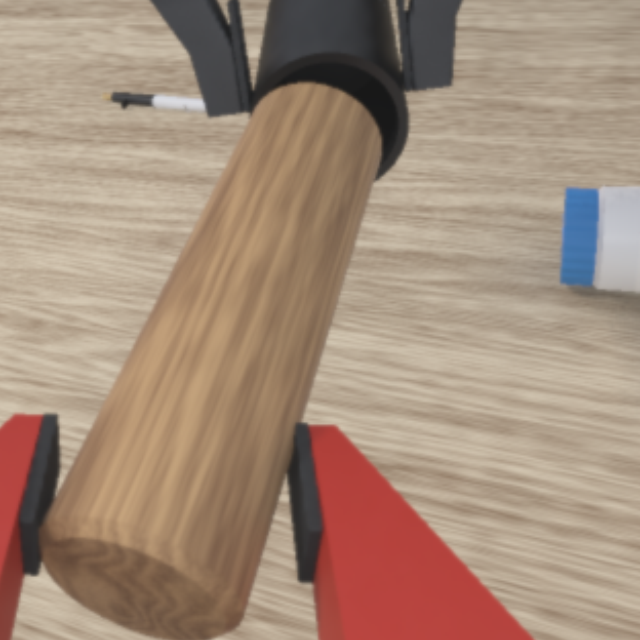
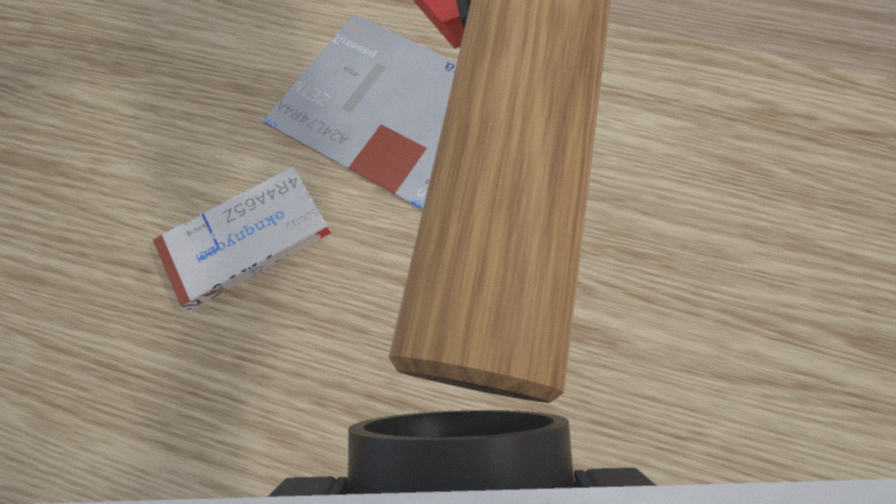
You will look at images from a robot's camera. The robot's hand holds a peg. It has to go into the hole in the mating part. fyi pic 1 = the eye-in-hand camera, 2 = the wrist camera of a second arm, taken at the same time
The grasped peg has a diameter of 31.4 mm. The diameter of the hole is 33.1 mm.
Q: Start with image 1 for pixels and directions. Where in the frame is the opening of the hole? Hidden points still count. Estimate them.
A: [328, 127]
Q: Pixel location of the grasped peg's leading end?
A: [315, 137]
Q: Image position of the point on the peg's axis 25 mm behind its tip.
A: [288, 204]
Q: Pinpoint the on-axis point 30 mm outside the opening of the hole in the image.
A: [328, 193]
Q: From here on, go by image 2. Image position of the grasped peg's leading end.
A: [472, 387]
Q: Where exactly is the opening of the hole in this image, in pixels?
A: [458, 421]
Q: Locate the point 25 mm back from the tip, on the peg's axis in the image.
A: [495, 254]
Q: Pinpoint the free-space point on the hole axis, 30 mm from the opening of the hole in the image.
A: [451, 255]
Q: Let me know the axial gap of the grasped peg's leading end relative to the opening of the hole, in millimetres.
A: 6
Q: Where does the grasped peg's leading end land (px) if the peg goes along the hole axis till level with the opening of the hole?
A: [474, 421]
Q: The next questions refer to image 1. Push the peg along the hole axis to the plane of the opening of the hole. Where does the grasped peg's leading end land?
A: [316, 125]
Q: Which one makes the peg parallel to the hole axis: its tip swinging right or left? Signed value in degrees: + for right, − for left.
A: -12
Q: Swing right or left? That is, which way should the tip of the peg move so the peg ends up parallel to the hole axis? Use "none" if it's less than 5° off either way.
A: left
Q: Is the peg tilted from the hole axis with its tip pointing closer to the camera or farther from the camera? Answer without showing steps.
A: closer
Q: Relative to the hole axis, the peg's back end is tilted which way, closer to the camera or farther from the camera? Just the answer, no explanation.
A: farther
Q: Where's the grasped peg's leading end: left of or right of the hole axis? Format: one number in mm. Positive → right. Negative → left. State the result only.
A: -3
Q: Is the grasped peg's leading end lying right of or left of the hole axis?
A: left
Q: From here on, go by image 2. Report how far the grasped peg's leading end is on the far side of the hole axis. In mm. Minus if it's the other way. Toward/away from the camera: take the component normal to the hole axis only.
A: -1
